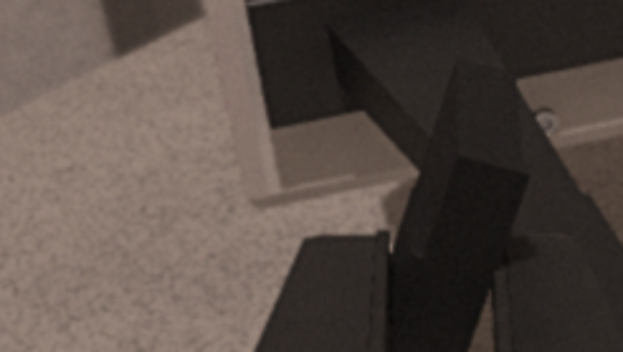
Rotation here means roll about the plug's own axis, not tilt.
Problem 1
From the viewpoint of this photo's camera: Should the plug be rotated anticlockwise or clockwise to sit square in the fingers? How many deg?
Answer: anticlockwise, 17°
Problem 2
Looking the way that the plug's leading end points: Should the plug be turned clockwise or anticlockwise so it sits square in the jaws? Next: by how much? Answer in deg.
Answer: anticlockwise, 17°
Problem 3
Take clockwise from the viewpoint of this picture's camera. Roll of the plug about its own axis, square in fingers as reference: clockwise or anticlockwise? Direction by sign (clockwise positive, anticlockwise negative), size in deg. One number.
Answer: 17
